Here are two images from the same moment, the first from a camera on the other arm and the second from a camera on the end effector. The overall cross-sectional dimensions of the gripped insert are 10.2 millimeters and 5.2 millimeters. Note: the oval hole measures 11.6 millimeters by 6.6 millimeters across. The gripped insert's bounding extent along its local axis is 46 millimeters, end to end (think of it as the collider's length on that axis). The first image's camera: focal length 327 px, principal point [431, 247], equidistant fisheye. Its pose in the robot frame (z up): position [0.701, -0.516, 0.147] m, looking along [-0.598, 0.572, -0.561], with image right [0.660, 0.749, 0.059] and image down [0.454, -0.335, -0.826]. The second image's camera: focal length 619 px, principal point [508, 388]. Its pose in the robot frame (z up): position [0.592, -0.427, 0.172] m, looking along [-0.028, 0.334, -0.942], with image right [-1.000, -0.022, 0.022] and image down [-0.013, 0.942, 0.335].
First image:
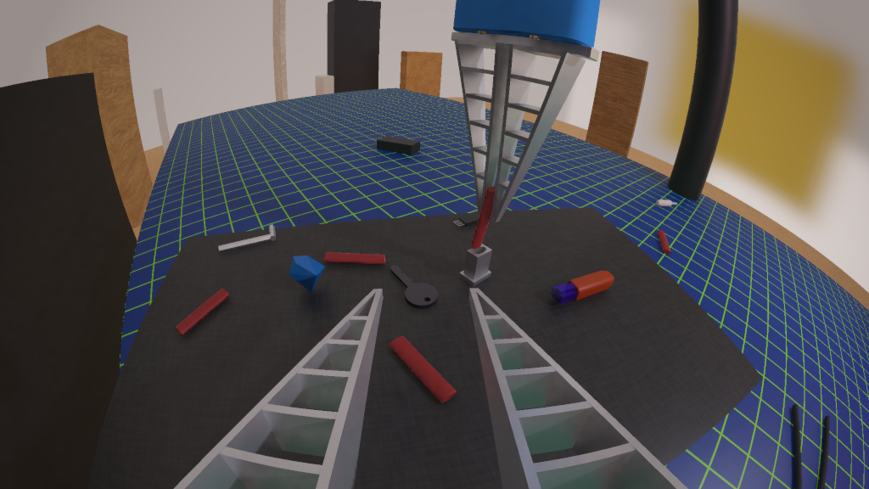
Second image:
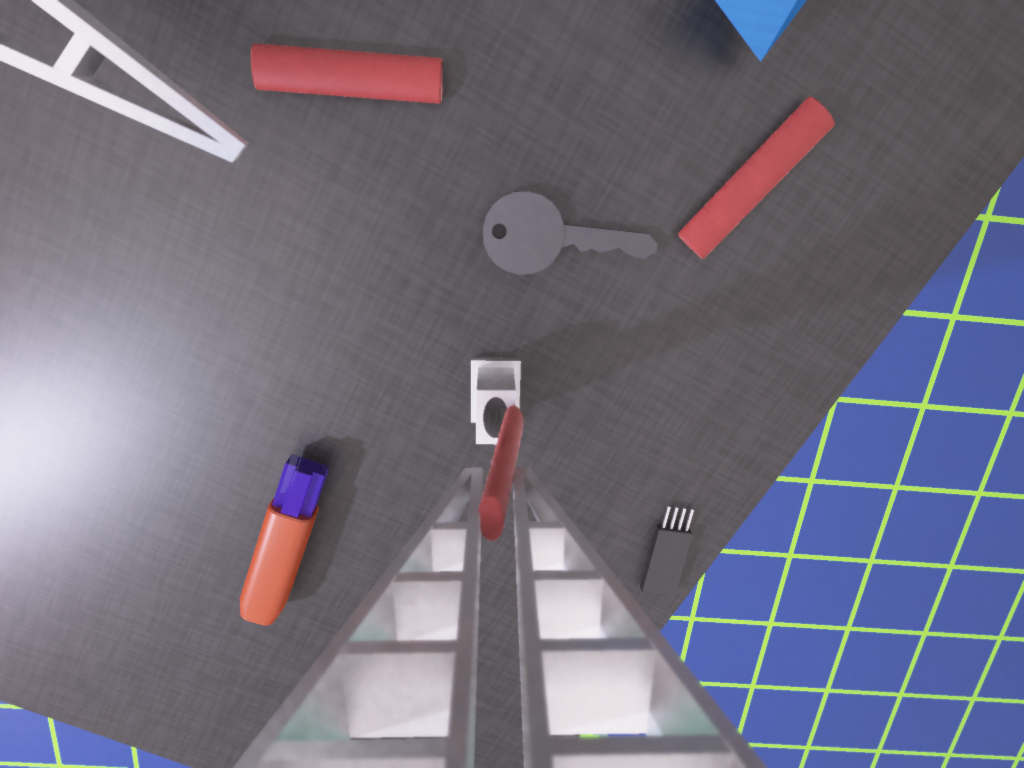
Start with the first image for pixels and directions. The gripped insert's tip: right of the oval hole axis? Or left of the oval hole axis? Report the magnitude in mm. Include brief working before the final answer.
Leading end at [475, 245], oval hole at [479, 250]
Gap along the axis ≈ 0.5 mm
Pushed straight in, it lands at [475, 246]
Its miss has a component of 4.5 px left
Scale that way ≈ 1.45 px/mm
Offset = 4.5 / 1.45 = 3.1 mm
Final answer: 3.1 mm left
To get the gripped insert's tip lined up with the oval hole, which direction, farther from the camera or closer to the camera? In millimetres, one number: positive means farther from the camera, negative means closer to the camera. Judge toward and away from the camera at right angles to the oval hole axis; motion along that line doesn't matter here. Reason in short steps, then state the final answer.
The first image: leading end at [475, 245], oval hole at [479, 250]
The second image: leading end at [513, 422], oval hole at [495, 417]
Let g be the gap along the axis, d the offset away from the first image's camera, and s the offset to the right in the first image
s ≈ -3.1 mm
In the first image it looks 2.4 mm out along the axis: 0.83 g + 0.55 d = 2.4
In the second image it looks 4.7 mm across the axis (right is positive): 0.58 d - 0.81 s = 4.7
Solving: g = 0.4 mm, d = 3.8 mm
Final answer: -3.8
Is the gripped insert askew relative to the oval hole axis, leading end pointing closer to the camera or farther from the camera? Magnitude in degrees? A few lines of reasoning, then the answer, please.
Leading end at [475, 245]
30 mm back along its center line: [487, 209]
If it were straight, that would be at [481, 207]
The difference has a component of 1.0 px closer to the camera
At about 0.69 px/mm, that's 1.0 / 0.69 = 1.4 mm
Its rear end leans asin(1.4 / 30) = 3° that way, so its leading end points farther from the camera
Final answer: 3° farther
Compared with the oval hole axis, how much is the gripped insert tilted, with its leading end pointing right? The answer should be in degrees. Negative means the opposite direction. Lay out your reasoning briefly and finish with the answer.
Leading end at [475, 245]
30 mm back along its center line: [487, 209]
If it were straight, that would be at [481, 207]
The difference has a component of 5.6 px right
At about 1.55 px/mm, that's 5.6 / 1.55 = 3.6 mm
Its rear end leans asin(3.6 / 30) = 7° that way, so its leading end points left
Final answer: -7
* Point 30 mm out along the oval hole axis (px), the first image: [486, 211]
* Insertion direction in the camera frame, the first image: [-0.06, 0.83, 0.56]
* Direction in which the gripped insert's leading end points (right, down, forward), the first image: [-0.17, 0.77, 0.61]
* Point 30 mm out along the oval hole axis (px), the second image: [495, 470]
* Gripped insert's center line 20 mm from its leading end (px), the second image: [505, 458]
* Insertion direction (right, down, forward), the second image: [-0.02, -0.33, 0.94]
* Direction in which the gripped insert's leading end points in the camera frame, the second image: [0.10, -0.36, 0.93]
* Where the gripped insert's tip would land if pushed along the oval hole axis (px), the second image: [513, 421]
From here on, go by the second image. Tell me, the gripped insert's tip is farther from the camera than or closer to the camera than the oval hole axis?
Farther
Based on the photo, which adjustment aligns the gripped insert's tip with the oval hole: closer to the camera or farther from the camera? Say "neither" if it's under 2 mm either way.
neither
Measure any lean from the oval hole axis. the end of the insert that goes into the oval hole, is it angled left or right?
right
